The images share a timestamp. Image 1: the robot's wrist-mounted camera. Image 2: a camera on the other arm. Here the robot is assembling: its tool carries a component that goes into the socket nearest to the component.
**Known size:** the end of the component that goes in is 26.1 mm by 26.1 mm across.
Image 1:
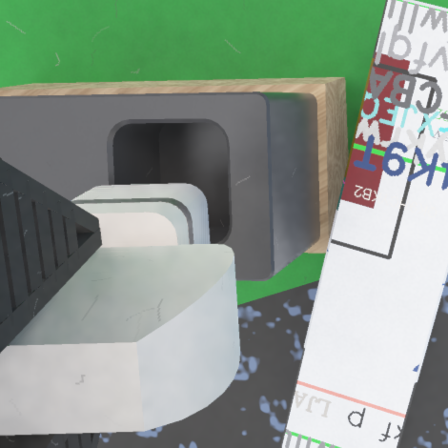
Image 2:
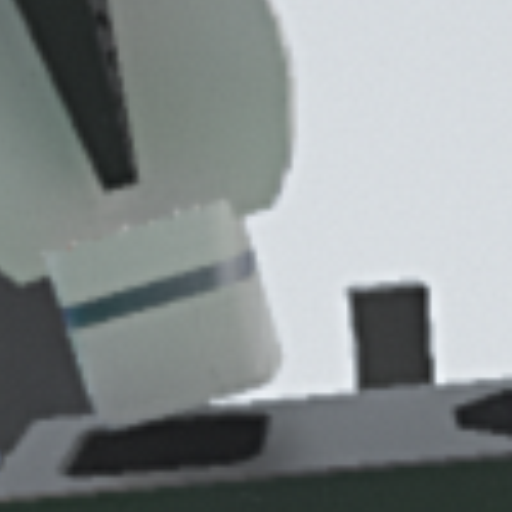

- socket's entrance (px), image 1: (168, 184)
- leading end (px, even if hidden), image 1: (150, 242)
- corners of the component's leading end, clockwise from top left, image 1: (86, 187), (204, 184), (212, 296), (97, 299)
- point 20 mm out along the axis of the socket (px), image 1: (119, 197)
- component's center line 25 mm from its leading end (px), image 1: (107, 283)
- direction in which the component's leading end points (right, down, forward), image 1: [-0.01, -0.19, 0.98]
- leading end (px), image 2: (195, 396)
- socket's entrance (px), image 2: (166, 443)
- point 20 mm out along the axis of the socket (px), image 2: (147, 299)
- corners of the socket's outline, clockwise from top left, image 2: (88, 427), (266, 410), (254, 461), (57, 478)
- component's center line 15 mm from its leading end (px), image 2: (164, 295)
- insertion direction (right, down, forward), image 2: [0.11, 0.92, 0.38]
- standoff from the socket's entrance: 3.3 mm
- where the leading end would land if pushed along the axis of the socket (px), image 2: (198, 418)
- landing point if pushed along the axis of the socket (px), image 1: (157, 239)
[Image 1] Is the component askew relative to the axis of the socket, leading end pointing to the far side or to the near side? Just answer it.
far side
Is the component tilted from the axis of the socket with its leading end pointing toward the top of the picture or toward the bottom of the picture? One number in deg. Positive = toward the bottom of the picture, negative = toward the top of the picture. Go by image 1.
-8.4
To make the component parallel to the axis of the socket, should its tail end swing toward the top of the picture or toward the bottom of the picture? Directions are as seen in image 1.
up
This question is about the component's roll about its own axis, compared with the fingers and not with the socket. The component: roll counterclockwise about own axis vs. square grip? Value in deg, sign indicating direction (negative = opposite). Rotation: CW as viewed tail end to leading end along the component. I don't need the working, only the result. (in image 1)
-0.7
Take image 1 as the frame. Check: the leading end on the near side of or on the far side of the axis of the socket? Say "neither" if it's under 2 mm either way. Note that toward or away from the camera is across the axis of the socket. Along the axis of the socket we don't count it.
far side
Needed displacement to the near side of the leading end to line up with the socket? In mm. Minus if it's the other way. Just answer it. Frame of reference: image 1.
6.8
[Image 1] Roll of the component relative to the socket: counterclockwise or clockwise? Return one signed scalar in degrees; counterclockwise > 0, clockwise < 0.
0.0
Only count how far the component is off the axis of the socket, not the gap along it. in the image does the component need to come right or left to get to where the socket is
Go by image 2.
left
